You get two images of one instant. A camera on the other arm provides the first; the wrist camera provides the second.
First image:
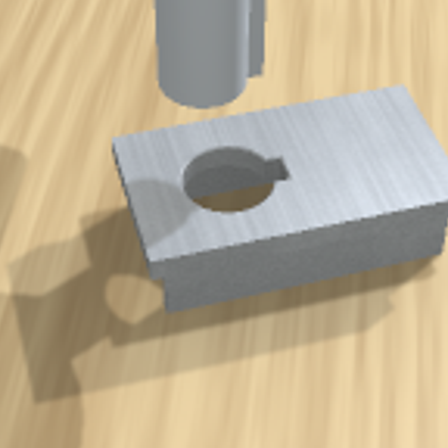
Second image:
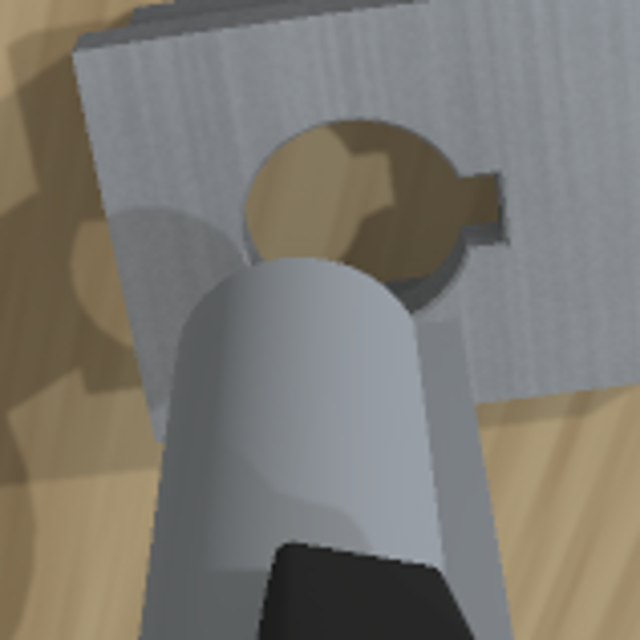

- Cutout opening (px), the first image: (227, 178)
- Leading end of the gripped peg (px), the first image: (202, 78)
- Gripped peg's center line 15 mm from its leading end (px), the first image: (202, 23)
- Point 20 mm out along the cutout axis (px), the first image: (227, 113)
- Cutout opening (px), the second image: (356, 229)
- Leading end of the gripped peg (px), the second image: (299, 368)
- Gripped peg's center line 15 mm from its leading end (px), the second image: (299, 474)
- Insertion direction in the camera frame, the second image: [0.02, -0.48, 0.88]
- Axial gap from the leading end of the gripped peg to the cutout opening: 30.0 mm
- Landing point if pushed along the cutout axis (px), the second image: (301, 221)
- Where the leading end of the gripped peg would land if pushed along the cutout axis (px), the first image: (204, 178)
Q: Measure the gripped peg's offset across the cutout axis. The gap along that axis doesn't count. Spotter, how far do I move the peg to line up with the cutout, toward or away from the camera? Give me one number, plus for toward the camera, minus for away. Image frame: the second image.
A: -1.0 mm
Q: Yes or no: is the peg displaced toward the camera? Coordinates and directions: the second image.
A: Yes
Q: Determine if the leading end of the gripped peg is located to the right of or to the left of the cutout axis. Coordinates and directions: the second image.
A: Left
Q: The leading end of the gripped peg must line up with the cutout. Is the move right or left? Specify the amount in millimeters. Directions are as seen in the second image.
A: 5.3 mm right
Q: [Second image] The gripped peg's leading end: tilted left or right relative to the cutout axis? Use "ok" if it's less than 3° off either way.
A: ok
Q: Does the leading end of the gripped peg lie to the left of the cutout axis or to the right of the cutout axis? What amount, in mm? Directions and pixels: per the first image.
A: 5.3 mm left
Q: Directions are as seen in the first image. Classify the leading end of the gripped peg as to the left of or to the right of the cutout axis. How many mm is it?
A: 5.3 mm left
